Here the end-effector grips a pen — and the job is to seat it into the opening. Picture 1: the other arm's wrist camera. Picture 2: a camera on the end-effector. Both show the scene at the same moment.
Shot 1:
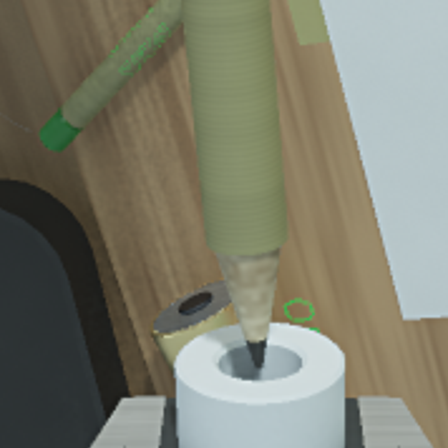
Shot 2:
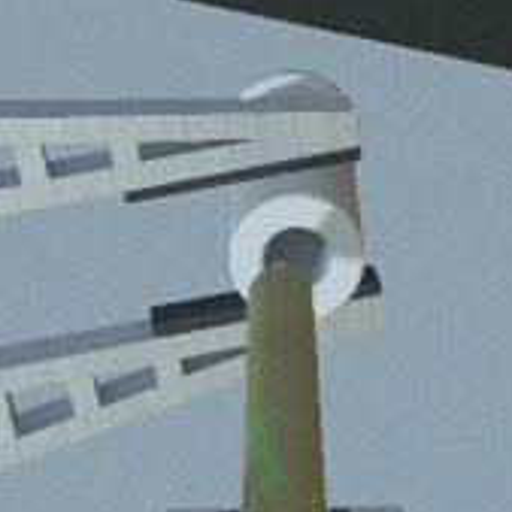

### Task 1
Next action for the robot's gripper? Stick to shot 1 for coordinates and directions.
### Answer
Swing the pen's back end 4 deg to the right, pivoting on its leading end. Move the pen 2.0 mm away from the viewer. Then guide it straight in.
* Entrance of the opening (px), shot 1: [260, 358]
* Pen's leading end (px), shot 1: [258, 367]
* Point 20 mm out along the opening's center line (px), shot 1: [257, 158]
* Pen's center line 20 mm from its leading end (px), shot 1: [240, 165]
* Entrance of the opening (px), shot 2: [297, 260]
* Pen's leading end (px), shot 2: [280, 262]
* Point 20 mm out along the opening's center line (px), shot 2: [300, 325]
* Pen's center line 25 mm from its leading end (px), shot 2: [281, 331]
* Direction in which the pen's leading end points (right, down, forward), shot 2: [0.00, -0.41, 0.91]
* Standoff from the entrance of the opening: 0.2 mm
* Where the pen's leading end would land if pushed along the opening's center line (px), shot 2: [280, 262]
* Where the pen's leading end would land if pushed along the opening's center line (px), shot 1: [258, 368]
